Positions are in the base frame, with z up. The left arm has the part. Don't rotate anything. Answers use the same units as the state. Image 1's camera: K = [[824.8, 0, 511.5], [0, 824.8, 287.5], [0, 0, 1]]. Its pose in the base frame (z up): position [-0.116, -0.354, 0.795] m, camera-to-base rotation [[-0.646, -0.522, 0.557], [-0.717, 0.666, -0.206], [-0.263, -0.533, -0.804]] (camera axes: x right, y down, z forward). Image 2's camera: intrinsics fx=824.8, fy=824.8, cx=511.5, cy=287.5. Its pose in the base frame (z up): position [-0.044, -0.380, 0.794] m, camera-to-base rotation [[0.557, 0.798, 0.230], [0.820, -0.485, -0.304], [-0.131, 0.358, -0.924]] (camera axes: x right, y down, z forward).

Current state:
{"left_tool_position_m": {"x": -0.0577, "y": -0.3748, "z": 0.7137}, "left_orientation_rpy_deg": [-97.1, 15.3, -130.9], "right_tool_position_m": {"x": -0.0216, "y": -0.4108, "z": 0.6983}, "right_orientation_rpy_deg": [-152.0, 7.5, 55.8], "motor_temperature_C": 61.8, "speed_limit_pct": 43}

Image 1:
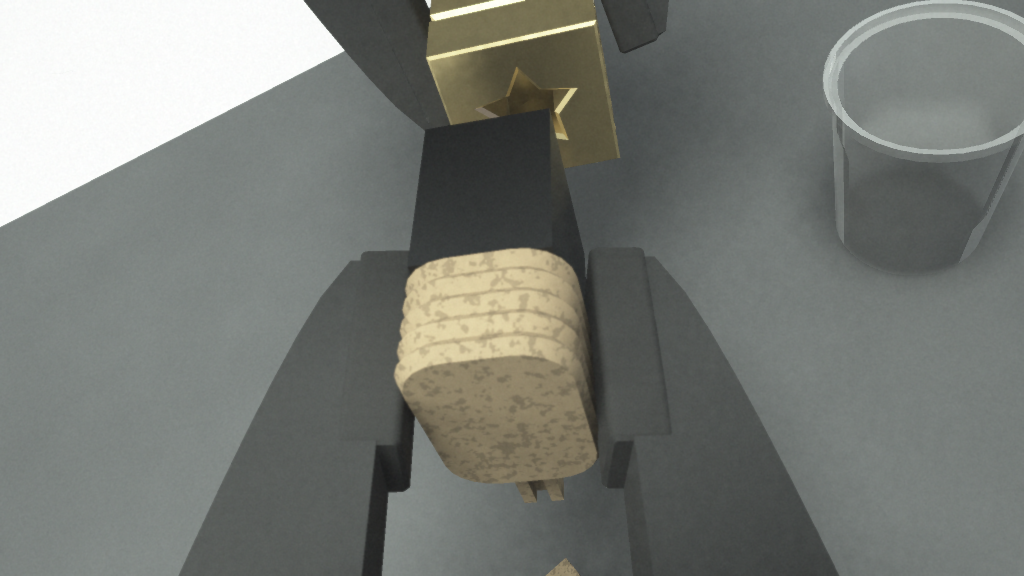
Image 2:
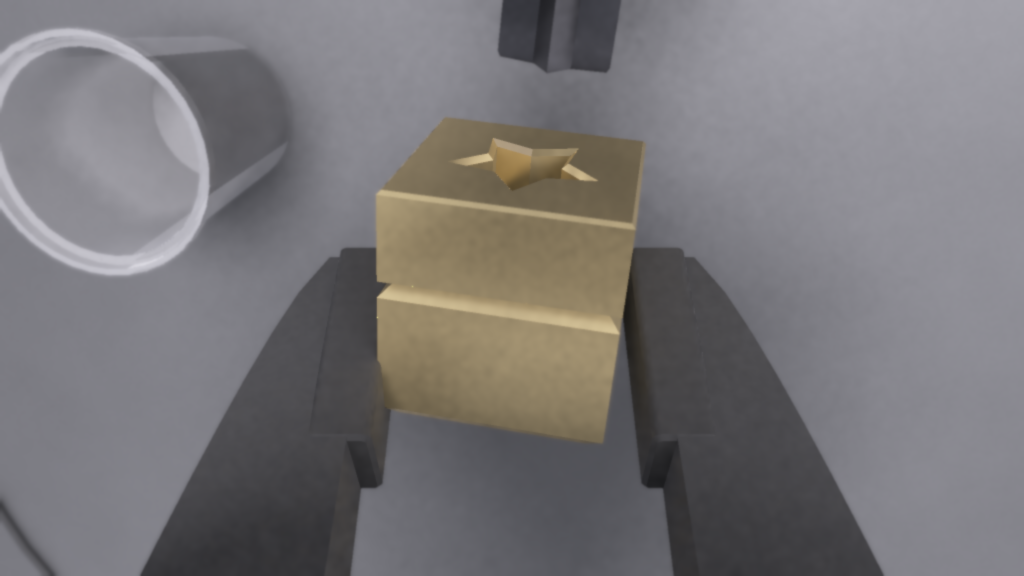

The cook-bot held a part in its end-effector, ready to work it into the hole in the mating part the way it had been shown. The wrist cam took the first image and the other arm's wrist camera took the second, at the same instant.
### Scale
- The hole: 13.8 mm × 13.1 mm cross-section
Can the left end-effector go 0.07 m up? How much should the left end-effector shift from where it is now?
{"x": 0.0000, "y": 0.0000, "z": 0.0700}

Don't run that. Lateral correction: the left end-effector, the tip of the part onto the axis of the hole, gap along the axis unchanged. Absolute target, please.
{"x": -0.0593, "y": -0.3764, "z": 0.7116}
